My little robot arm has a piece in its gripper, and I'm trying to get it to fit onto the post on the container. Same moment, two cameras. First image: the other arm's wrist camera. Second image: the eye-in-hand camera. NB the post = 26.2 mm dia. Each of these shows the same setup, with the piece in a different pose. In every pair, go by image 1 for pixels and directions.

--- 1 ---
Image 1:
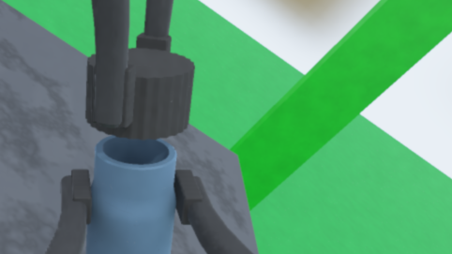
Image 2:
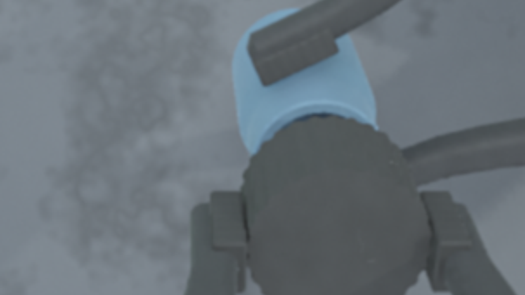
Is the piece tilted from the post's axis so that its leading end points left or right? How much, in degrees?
0 degrees
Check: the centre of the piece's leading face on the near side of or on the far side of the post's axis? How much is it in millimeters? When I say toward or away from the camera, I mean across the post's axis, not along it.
0 mm
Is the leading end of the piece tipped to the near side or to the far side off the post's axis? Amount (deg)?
Near side, 1 degree
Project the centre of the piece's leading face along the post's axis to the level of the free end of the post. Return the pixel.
[134, 149]

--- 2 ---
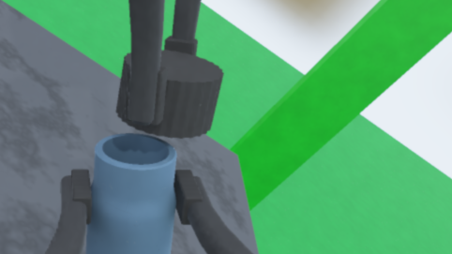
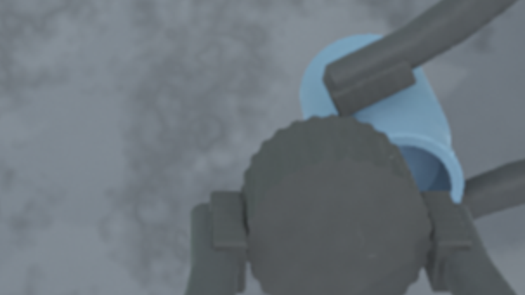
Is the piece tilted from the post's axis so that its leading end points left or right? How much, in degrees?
Left, 5 degrees
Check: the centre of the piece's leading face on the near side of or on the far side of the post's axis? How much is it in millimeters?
Far side, 14 mm
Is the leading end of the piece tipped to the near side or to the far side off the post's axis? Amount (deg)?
Far side, 1 degree
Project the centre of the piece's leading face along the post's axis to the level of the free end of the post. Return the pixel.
[161, 134]

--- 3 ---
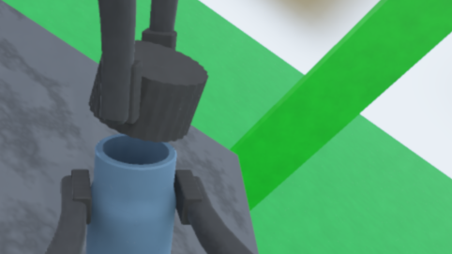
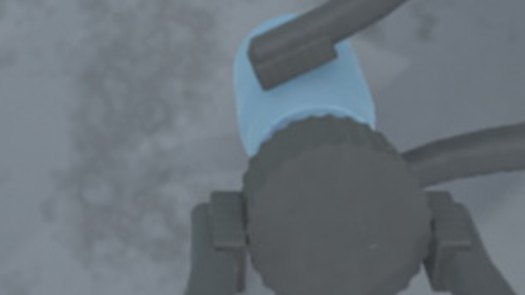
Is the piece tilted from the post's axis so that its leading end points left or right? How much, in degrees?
Left, 12 degrees
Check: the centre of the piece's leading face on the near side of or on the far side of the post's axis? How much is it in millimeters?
0 mm
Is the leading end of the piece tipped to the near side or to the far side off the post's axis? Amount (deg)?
Far side, 4 degrees
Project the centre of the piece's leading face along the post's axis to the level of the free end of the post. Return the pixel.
[135, 149]

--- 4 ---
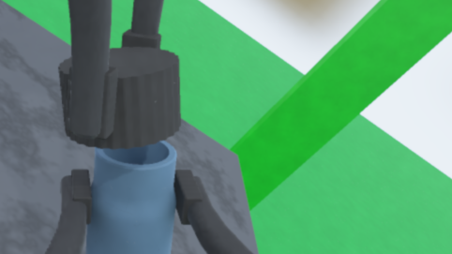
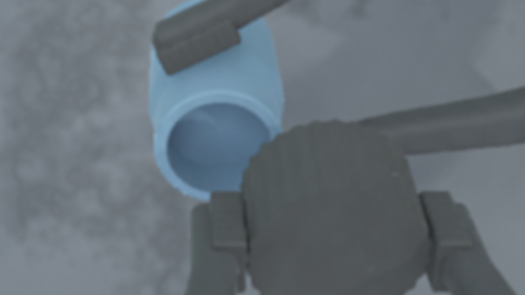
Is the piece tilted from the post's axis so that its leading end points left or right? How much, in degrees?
Right, 7 degrees
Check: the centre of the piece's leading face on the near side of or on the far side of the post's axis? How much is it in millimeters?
Near side, 19 mm
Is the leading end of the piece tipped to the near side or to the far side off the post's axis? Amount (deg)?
Near side, 2 degrees
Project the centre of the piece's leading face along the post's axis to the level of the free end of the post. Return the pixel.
[119, 175]

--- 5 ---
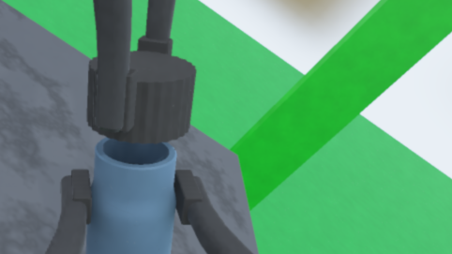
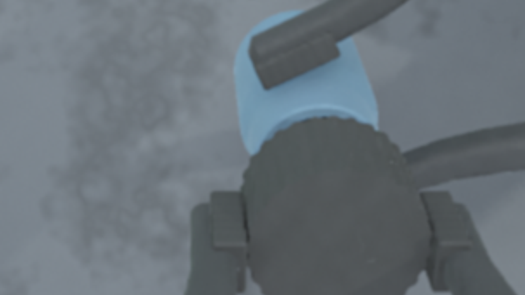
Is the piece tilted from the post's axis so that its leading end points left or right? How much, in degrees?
0 degrees
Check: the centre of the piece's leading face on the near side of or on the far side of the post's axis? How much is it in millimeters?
0 mm
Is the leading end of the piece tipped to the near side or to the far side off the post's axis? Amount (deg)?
0 degrees
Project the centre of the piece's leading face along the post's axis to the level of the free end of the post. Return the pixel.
[135, 149]
